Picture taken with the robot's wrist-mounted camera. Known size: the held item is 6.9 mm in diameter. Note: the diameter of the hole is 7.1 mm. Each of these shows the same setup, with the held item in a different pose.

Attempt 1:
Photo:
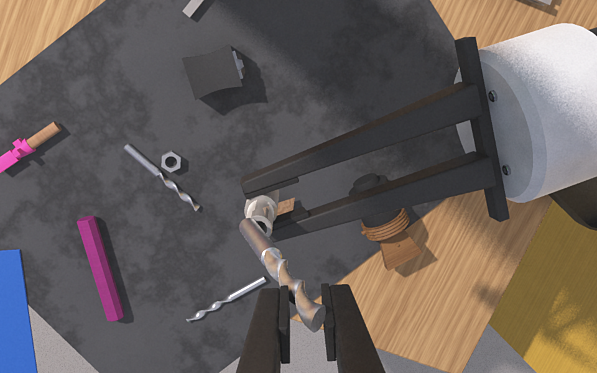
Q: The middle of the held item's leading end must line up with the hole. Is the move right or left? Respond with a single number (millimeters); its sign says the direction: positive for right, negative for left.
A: 4
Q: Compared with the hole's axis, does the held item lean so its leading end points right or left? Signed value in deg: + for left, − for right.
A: 15
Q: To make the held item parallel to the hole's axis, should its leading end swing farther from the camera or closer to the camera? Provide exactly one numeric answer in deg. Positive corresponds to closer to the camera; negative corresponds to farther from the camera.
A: 6
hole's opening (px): (257, 229)
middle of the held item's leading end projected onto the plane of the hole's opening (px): (247, 225)

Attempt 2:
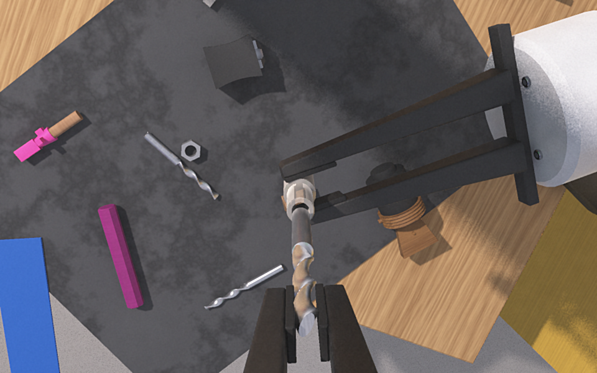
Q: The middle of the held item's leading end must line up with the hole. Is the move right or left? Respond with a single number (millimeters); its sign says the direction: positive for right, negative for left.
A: 0
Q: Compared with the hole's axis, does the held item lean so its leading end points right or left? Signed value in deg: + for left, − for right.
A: 0
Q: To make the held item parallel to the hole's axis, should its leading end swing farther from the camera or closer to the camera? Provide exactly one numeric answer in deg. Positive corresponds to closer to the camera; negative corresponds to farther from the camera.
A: 0
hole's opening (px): (300, 211)
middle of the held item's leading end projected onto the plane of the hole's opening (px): (300, 211)

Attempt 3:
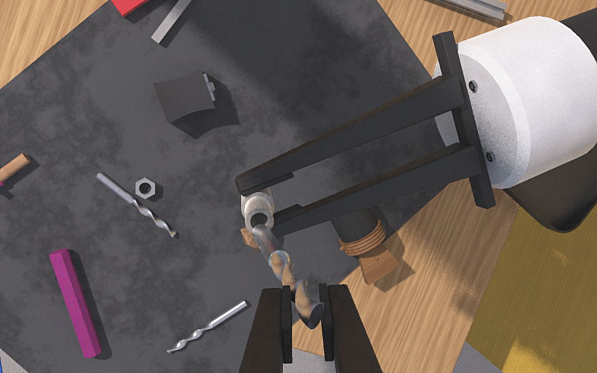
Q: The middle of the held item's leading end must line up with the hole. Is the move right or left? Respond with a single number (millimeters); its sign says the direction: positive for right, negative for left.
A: 0
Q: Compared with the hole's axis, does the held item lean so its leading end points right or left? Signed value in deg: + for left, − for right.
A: 7
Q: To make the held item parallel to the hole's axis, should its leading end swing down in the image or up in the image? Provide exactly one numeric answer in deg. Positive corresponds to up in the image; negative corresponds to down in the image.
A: 1
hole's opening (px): (259, 221)
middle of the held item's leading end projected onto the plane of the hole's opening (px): (260, 231)
